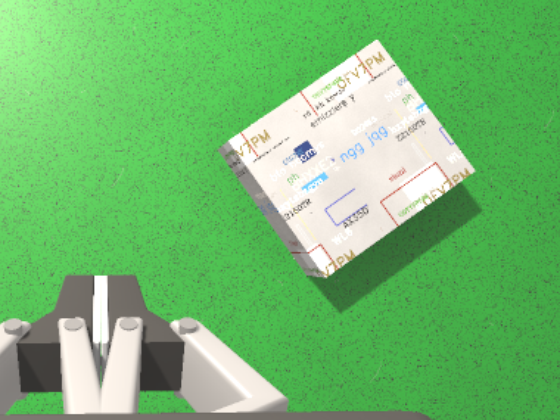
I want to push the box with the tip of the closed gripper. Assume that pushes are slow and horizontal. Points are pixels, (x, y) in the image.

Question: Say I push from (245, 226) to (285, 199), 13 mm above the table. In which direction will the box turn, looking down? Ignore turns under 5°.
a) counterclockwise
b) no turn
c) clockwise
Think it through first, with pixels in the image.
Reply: In the image, it goes mostly right.
The center of mass is at (341, 159).
The push's line passes through the center of mass.
Pushing right, through the center of mass, slides it with almost no turn.
Answer: b
